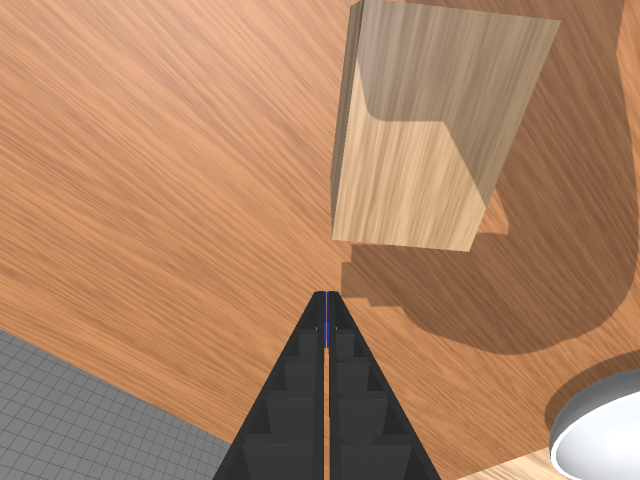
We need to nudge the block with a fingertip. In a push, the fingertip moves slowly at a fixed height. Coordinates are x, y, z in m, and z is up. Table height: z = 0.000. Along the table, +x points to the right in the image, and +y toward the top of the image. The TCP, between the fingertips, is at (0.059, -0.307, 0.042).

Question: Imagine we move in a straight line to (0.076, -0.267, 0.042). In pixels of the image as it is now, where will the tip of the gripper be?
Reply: (381, 209)

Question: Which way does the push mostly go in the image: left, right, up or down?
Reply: up

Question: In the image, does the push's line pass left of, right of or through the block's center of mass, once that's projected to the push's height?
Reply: Through it

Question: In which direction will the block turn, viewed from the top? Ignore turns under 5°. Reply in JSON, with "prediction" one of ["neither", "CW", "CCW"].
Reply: {"prediction": "neither"}

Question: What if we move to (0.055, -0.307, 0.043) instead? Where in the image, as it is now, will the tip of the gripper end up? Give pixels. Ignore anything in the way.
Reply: (317, 304)

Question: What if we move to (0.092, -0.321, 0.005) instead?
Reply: (393, 272)
